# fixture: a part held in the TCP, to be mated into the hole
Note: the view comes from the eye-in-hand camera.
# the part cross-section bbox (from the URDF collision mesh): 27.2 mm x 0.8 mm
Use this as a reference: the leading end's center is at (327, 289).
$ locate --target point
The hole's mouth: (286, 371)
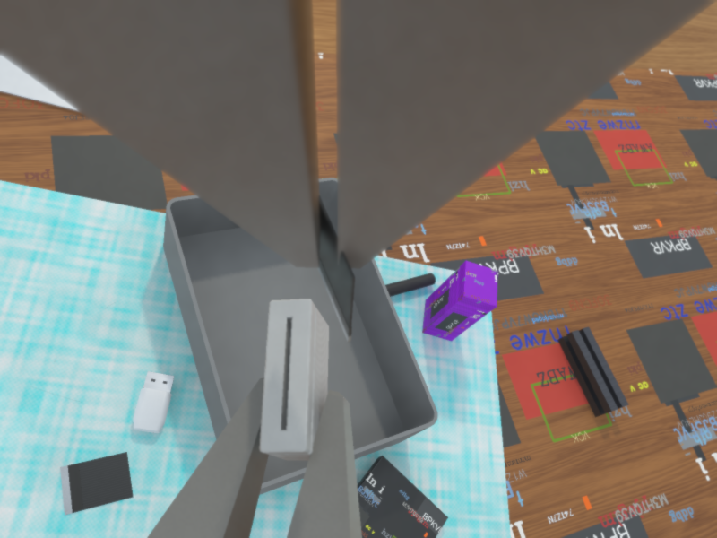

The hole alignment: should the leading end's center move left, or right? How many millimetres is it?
left, 13 mm
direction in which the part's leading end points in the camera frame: [-0.03, 0.40, 0.92]
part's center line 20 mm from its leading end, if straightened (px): (307, 253)
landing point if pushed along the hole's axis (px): (337, 307)
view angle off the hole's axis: 20 degrees

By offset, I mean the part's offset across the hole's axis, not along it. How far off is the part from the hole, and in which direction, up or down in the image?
16 mm up

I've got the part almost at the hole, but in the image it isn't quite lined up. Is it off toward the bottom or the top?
top

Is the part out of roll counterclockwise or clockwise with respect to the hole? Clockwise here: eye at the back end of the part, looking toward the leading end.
counterclockwise

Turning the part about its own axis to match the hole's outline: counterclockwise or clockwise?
clockwise

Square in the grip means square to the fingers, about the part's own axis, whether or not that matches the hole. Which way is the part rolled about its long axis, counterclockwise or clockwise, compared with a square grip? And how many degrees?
counterclockwise, 22 degrees
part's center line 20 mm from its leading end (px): (326, 252)
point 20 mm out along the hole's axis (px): (261, 350)

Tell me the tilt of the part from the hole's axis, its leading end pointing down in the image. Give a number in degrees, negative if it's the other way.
1
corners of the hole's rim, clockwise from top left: (286, 317), (291, 317), (286, 429), (280, 429)

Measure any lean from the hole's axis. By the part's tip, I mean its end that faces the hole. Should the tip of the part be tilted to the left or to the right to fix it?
The tip should be tilted to the right.

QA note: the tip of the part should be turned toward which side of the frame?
Right
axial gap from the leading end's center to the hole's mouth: 13 mm
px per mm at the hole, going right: 4.0
